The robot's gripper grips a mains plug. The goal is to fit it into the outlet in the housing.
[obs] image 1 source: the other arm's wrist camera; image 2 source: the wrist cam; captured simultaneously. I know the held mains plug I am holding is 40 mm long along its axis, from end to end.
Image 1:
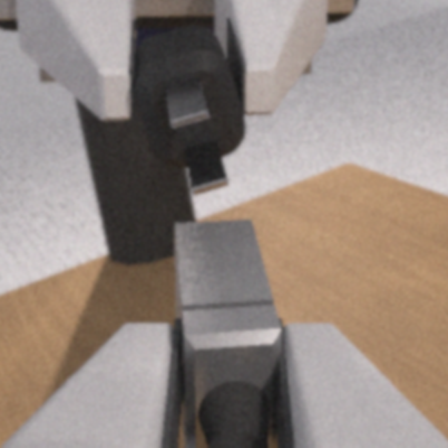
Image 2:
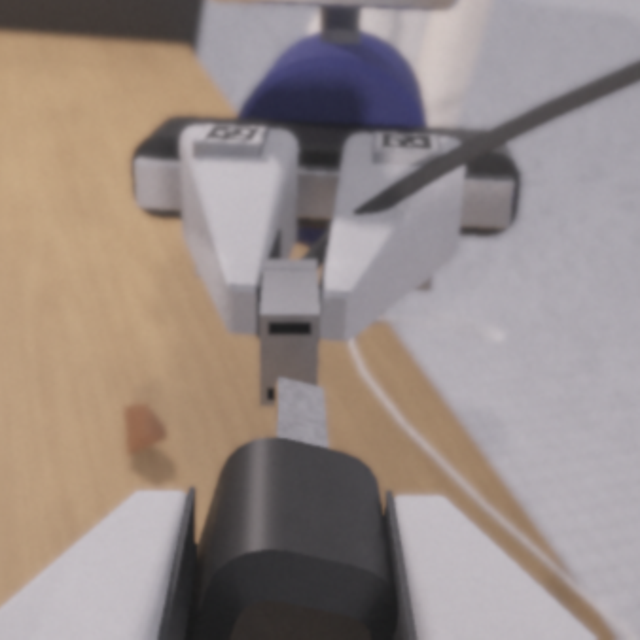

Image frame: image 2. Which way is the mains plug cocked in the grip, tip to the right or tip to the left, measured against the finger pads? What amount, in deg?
left, 1 deg

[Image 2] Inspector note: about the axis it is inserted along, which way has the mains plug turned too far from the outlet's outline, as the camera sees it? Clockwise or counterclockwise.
clockwise

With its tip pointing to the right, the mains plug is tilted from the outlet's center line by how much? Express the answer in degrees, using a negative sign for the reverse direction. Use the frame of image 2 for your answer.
-1

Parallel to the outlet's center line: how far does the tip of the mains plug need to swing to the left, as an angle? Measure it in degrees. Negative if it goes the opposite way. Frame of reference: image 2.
-1

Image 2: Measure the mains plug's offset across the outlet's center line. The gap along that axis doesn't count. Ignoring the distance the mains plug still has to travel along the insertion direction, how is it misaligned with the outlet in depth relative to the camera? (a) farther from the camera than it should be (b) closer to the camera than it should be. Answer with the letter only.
b

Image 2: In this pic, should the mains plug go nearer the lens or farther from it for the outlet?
Farther

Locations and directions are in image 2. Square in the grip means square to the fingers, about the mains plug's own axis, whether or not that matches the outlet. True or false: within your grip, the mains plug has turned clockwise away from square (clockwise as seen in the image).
True

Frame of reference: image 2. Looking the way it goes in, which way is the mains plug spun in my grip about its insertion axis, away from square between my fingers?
Clockwise
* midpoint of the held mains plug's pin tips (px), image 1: (200, 154)
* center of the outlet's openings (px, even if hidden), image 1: (213, 281)
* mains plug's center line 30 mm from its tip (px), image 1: (187, 91)
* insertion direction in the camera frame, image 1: [0.12, 0.25, -0.96]
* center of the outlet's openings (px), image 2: (289, 361)
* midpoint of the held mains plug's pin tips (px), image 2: (286, 424)
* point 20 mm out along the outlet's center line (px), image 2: (288, 431)
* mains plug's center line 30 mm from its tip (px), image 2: (287, 594)
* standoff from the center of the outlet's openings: 27 mm
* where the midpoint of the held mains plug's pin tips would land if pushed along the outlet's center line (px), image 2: (287, 329)
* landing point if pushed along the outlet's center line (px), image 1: (215, 240)
